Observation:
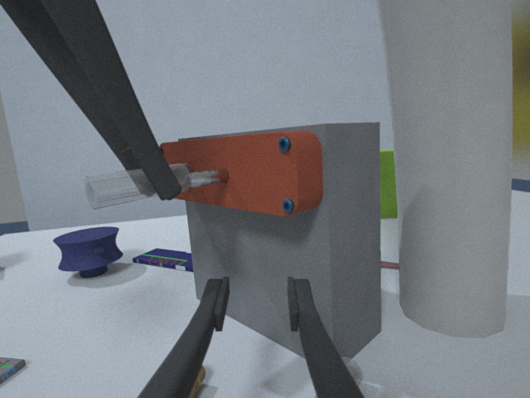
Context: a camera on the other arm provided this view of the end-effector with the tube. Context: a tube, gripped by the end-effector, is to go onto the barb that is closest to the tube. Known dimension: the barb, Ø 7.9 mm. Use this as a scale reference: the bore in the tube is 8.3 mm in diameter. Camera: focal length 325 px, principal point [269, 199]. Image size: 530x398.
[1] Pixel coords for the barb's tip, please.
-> [187, 180]
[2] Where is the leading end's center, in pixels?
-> [183, 177]
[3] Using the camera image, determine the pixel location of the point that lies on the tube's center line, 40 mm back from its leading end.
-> [93, 192]
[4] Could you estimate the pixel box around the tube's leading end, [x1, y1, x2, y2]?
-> [176, 163, 191, 190]
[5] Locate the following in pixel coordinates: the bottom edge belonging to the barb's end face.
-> [188, 187]
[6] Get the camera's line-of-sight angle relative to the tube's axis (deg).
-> 59°
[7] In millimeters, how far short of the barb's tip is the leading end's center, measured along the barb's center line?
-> 3 mm
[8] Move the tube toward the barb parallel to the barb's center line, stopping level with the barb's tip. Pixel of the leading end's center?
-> [189, 176]
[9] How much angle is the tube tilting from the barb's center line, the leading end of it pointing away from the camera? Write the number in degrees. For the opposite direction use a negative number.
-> +2
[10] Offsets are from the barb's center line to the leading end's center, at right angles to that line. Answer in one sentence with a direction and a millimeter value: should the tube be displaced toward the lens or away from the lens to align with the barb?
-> It should be displaced 2 mm away from the lens.
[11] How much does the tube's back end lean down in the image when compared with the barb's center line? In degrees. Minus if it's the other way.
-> +1
